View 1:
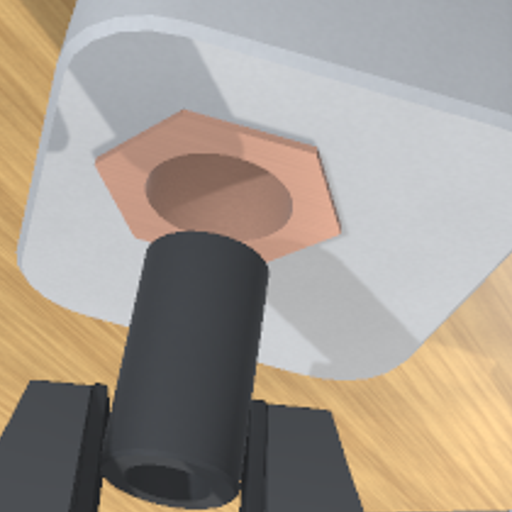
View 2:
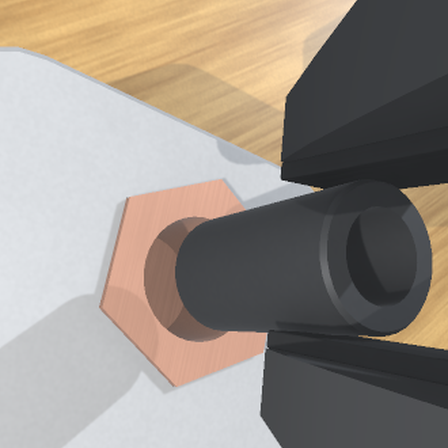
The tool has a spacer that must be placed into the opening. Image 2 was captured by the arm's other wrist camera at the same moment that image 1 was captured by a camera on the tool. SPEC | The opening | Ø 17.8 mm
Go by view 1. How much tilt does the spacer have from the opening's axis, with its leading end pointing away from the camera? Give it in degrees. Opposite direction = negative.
0

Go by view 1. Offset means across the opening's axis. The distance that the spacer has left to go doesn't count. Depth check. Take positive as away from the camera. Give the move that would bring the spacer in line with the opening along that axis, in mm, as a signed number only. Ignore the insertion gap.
-1.5

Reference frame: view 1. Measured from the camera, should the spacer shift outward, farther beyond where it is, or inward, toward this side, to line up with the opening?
Inward

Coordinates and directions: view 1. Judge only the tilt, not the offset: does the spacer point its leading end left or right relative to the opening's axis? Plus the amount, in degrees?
0 deg
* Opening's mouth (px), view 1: [218, 199]
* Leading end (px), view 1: [206, 266]
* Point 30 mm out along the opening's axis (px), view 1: [175, 435]
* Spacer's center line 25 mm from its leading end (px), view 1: [169, 473]
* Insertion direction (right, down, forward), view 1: [0.19, -0.78, 0.60]
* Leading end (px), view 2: [224, 274]
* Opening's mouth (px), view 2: [200, 278]
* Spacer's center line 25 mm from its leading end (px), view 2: [374, 257]
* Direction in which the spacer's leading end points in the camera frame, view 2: [-0.50, 0.08, 0.86]
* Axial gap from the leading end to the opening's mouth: 8.5 mm
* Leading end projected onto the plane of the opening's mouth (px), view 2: [190, 278]
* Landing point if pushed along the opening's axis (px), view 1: [217, 206]
